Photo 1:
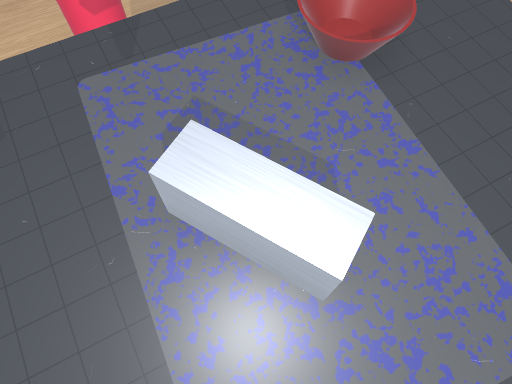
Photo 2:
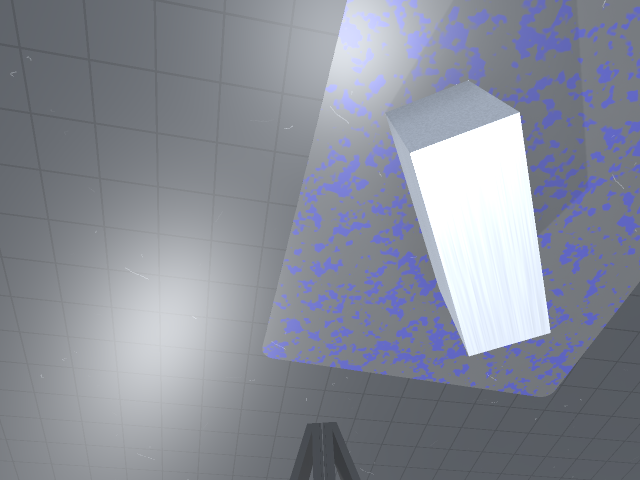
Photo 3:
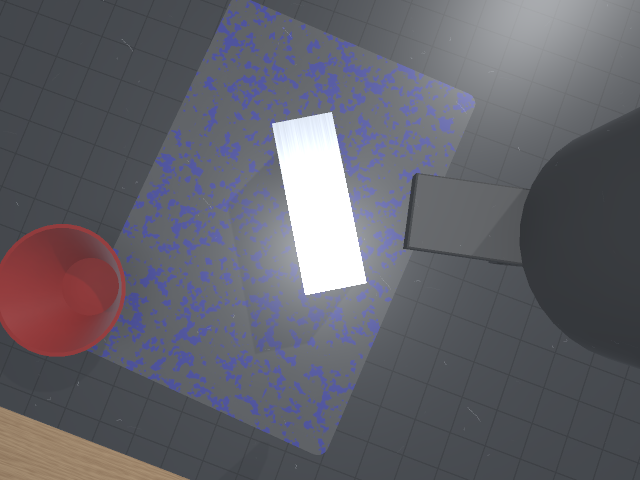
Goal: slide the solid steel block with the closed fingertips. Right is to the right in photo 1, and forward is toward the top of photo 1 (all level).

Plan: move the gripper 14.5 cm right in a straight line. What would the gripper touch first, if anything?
Nothing
